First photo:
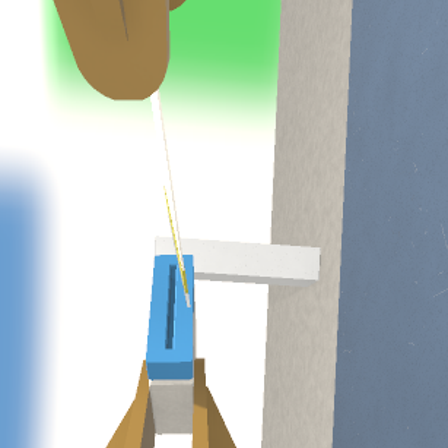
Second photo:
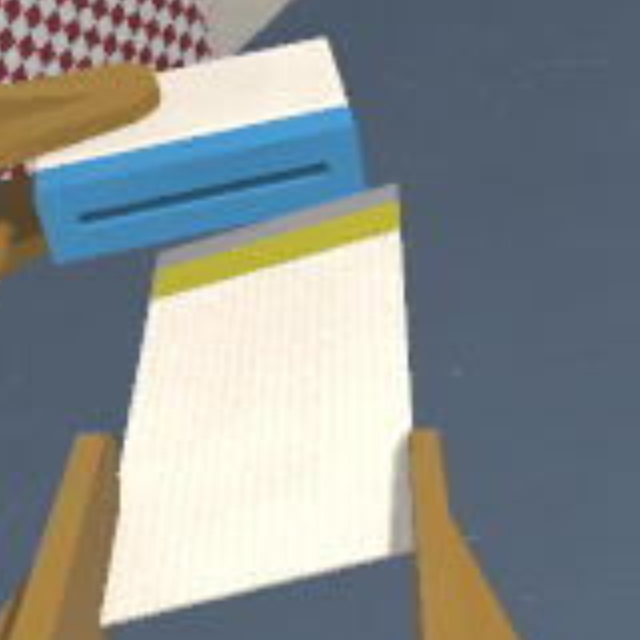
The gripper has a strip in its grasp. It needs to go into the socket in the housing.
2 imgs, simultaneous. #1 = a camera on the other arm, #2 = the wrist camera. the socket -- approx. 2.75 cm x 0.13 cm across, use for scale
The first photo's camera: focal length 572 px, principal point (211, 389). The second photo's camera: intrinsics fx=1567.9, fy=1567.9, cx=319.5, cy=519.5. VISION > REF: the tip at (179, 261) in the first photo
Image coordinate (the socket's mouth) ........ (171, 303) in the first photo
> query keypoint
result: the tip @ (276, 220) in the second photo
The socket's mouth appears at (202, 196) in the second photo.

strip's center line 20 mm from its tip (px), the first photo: (167, 181)
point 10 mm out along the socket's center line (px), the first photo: (168, 264)
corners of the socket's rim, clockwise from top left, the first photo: (170, 264), (176, 264), (172, 348), (166, 348)
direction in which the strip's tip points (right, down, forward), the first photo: [0.07, 0.56, 0.82]
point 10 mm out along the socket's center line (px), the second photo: (209, 243)
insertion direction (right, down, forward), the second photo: [-0.13, -0.65, 0.75]
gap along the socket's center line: 5.3 mm
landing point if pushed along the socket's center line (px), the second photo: (271, 196)
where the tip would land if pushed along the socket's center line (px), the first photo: (180, 282)
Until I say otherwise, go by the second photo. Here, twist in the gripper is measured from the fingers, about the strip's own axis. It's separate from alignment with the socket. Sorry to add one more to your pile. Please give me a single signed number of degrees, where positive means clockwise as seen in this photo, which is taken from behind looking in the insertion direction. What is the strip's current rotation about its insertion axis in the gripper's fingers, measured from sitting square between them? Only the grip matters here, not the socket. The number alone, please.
-17
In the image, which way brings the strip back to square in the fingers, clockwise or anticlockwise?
clockwise
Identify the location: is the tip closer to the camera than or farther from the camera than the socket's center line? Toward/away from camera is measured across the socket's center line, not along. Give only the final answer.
farther
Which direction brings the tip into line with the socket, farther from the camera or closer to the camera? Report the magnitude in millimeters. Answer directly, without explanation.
1.5 mm closer
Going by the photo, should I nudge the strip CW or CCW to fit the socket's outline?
Nudge it 9° CW.
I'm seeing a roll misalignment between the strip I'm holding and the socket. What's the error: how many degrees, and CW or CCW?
9° CCW
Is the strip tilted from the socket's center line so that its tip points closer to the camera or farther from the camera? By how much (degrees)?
3° farther
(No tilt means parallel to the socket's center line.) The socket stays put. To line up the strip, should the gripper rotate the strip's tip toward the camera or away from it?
Rotate the tip 3° toward the camera.
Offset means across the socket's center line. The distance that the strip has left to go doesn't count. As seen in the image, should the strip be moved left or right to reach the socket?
Left
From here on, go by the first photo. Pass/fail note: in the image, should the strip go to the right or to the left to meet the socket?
To the left
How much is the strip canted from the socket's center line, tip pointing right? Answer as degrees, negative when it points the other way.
+4
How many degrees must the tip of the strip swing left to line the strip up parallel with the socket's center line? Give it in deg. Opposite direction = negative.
+4
